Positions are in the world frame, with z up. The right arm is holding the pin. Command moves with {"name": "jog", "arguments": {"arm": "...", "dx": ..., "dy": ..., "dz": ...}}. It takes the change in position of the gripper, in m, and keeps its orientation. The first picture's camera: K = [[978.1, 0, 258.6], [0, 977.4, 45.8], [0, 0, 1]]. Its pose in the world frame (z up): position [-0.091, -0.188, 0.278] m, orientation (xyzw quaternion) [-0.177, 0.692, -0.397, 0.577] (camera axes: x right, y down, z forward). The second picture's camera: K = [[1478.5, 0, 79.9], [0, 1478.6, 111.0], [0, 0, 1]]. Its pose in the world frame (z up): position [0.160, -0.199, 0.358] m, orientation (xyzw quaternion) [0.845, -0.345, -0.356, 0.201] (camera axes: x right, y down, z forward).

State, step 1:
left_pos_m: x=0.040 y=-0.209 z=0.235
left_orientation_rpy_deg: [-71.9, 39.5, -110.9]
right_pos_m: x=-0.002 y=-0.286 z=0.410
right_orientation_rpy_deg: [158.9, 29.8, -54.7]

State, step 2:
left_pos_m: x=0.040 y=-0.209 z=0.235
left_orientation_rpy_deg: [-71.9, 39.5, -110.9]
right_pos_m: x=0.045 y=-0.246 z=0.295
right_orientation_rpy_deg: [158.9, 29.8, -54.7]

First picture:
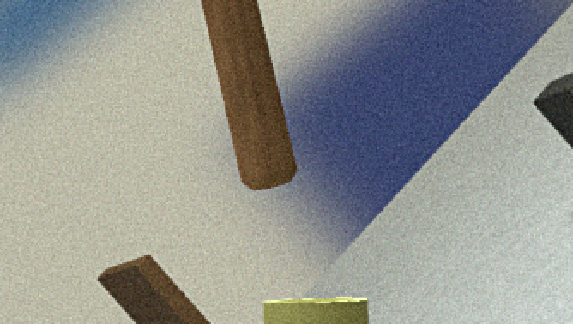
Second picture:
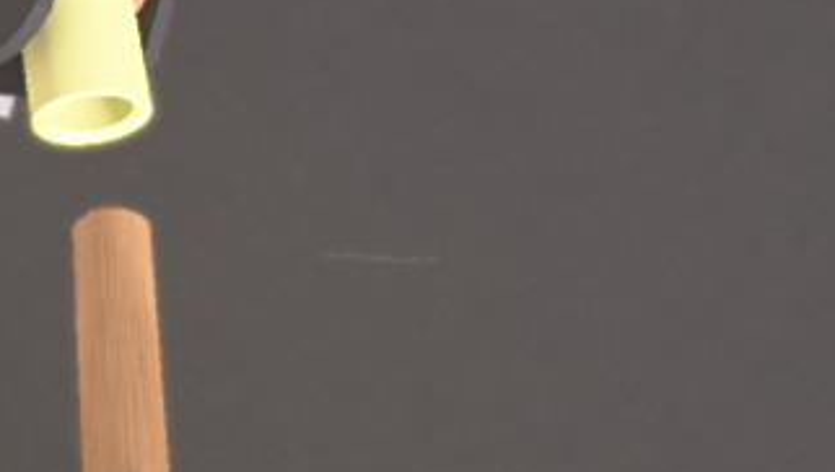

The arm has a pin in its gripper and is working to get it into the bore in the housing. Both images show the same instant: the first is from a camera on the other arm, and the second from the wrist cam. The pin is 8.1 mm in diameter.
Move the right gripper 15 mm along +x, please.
{"name": "jog", "arguments": {"arm": "right", "dx": 0.015, "dy": 0.000, "dz": 0.000}}

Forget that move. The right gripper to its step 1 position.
{"name": "jog", "arguments": {"arm": "right", "dx": -0.047, "dy": -0.040, "dz": 0.115}}

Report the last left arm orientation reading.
[-71.9, 39.5, -110.9]
